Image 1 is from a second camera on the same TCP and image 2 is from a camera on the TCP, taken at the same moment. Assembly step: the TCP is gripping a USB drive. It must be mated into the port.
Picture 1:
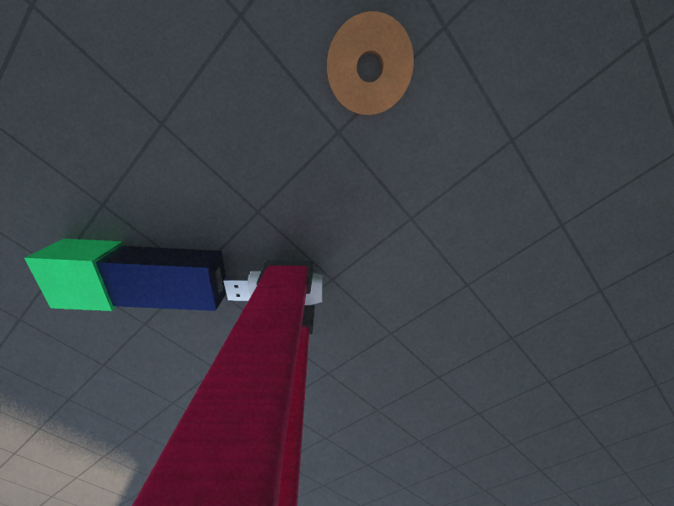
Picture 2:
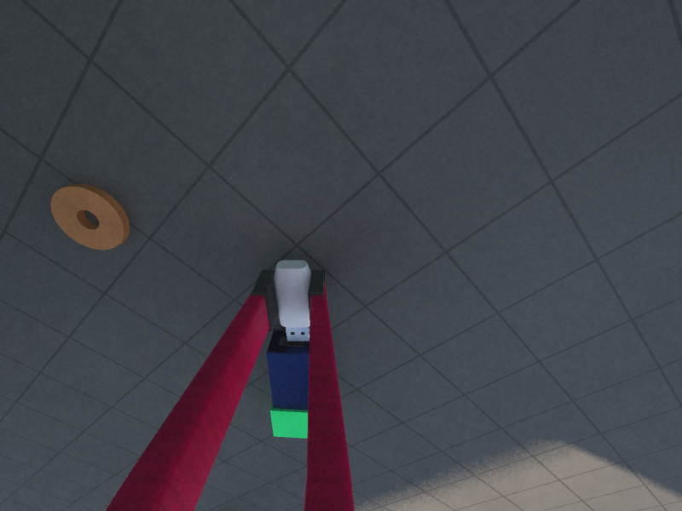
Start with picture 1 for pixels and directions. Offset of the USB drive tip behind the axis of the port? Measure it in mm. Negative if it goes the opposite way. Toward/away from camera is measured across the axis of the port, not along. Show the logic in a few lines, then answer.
Picture 1: tip at (226, 288), port at (219, 280)
Picture 2: tip at (299, 338), port at (292, 341)
Let g be the gap along the axis, d the offset away from picture 1's camera, and s the offset downward in picture 1
s ≈ 3.4 mm
In picture 1 it looks 3.7 mm out along the axis: 0.93 g + 0.36 d = 3.7
In picture 2 it looks 3.8 mm across the axis (right is positive): 0.74 d + 0.67 s = 3.8
Solving: g = 3.2 mm, d = 2.1 mm
Answer: 2.1

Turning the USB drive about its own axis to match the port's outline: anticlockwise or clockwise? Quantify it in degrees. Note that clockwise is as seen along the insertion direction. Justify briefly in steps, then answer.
Across its tip, its midline runs from (224, 277) to (229, 297)
Matched to the port, that would run from (224, 277) to (228, 298)
So it's rolled about 2° anticlockwise
Answer: 2° clockwise

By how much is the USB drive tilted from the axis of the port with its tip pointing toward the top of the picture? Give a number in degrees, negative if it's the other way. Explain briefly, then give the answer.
Tip at (226, 288)
30 mm back along its center line: (288, 288)
If it were straight, that would be at (288, 290)
The difference has a component of 2.5 px toward the top of the picture
At about 2.07 px/mm, that's 2.5 / 2.07 = 1.2 mm
Its tail end leans asin(1.2 / 30) = 2° that way, so its tip points toward the bottom of the picture
Answer: -2

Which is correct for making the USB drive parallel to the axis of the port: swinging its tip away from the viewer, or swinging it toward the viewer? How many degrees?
1° toward
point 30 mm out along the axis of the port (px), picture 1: (281, 283)
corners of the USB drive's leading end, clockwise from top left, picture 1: (226, 275), (230, 295), (227, 300), (222, 280)
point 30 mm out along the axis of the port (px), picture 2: (289, 298)
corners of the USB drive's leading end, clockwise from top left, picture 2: (288, 335), (310, 335), (309, 341), (287, 341)
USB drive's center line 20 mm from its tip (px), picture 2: (296, 309)
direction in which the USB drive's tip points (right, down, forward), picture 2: [0.00, 0.87, 0.49]
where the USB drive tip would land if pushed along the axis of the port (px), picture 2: (299, 342)
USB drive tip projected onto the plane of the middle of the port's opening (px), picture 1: (220, 287)

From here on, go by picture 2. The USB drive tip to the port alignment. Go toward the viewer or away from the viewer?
away
